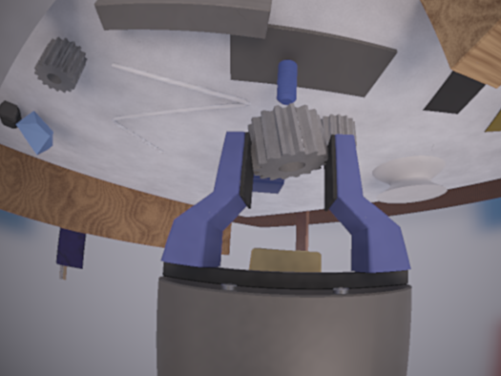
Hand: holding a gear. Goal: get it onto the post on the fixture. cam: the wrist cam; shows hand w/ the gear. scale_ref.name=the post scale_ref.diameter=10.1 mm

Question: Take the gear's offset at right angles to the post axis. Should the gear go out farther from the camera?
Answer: Yes
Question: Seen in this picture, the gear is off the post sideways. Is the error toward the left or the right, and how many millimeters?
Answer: Toward the left, 1 mm
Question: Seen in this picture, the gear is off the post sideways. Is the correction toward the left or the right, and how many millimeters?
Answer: Toward the right, 1 mm
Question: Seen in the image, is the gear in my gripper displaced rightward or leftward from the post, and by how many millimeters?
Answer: Leftward, 1 mm
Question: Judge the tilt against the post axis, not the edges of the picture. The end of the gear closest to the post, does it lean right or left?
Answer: It leans left.
